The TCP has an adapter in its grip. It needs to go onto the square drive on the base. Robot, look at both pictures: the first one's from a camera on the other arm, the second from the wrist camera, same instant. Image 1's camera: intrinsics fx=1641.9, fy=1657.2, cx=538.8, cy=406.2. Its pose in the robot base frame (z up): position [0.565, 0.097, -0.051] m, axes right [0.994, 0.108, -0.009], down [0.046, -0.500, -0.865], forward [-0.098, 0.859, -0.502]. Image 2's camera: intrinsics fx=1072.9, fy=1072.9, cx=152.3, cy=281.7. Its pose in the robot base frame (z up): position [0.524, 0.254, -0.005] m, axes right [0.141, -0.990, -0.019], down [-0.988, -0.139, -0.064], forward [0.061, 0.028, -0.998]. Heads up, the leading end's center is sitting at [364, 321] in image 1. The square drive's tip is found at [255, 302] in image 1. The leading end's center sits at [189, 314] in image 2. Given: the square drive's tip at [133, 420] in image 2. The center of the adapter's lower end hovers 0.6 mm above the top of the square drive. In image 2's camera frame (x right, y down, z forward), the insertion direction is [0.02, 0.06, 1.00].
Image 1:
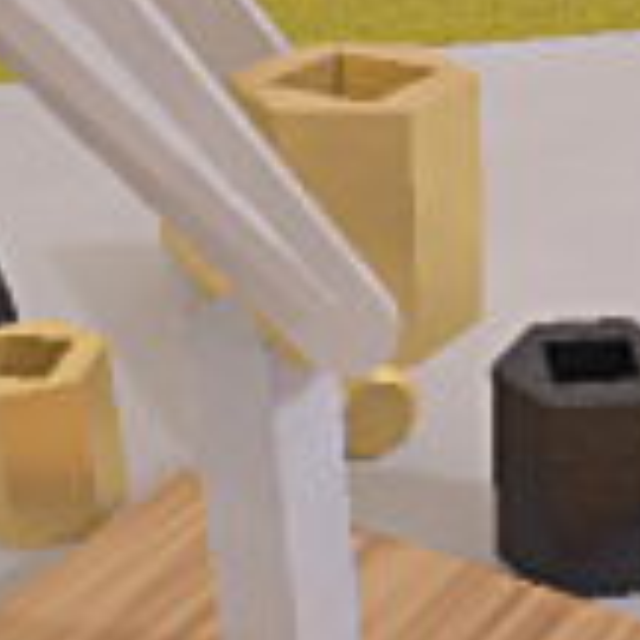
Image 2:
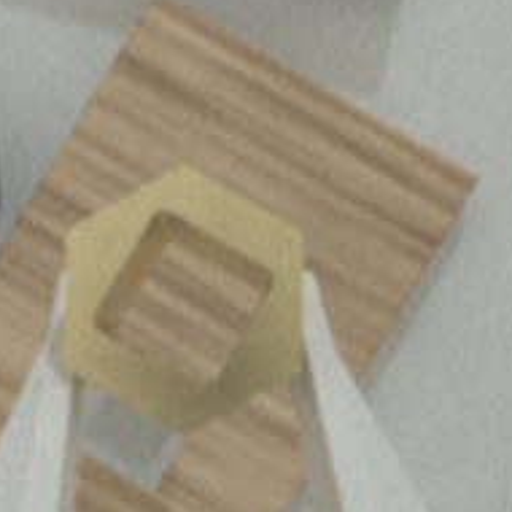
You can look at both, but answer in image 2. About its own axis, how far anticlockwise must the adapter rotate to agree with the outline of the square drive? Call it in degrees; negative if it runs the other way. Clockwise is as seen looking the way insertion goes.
0.1
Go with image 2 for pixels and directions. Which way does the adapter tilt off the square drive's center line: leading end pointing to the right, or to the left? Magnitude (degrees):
right, 1.9°
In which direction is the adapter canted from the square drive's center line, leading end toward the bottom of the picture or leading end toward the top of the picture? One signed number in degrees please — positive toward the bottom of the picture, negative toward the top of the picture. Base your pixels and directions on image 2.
1.0
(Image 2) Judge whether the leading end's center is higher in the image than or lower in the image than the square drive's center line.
higher
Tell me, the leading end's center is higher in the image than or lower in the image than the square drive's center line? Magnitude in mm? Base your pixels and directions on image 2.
higher, 12.6 mm
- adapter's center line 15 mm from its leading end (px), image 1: [358, 190]
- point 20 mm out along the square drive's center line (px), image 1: [237, 131]
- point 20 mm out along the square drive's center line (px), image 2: [126, 433]
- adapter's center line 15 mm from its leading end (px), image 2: [186, 306]
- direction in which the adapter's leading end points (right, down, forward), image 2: [0.05, 0.08, 1.00]
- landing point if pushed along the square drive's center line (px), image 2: [188, 314]
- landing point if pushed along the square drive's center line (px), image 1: [365, 327]
